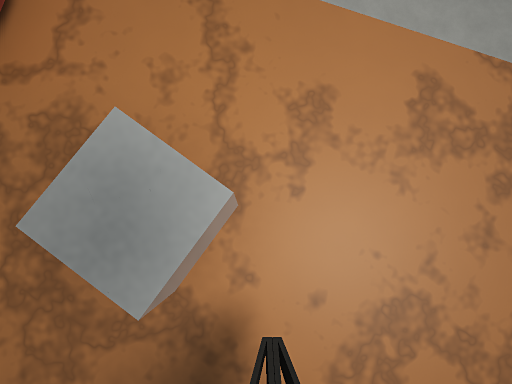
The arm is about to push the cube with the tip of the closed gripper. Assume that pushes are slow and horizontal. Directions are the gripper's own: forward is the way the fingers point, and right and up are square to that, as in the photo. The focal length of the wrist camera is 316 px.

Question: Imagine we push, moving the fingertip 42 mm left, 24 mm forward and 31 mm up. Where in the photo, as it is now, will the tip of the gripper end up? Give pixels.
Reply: (168, 240)

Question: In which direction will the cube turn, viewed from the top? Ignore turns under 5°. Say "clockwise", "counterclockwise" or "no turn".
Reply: no turn

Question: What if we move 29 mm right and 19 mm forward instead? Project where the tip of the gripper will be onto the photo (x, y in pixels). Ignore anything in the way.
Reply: (334, 304)

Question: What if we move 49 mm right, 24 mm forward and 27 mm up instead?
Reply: (390, 251)

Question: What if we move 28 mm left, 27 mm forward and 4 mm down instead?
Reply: (206, 295)

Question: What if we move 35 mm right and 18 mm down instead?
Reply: (352, 371)
